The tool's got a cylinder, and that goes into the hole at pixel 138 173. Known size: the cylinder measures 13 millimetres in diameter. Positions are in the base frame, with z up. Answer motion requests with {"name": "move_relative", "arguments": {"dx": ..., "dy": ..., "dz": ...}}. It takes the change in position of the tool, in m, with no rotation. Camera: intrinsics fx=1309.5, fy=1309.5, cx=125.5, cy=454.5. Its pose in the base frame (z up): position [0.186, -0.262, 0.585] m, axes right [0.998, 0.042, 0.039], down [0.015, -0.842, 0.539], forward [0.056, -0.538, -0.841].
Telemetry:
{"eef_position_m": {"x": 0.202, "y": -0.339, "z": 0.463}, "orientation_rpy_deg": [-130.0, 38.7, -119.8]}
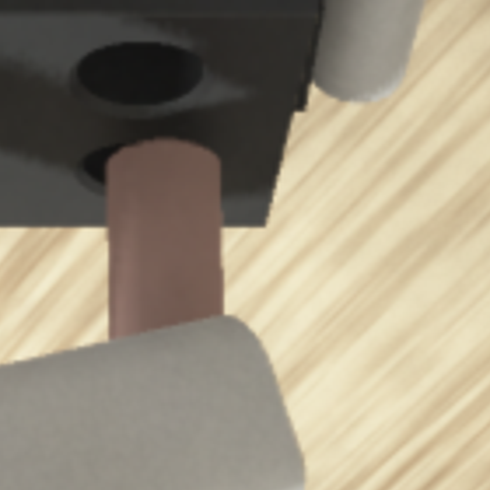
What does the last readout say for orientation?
[-130.0, 38.7, -119.8]

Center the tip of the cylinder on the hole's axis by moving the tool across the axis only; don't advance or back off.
{"name": "move_relative", "arguments": {"dx": -0.002, "dy": -0.005, "dz": -0.005}}

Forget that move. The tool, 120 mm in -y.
{"name": "move_relative", "arguments": {"dx": 0.000, "dy": -0.120, "dz": 0.000}}
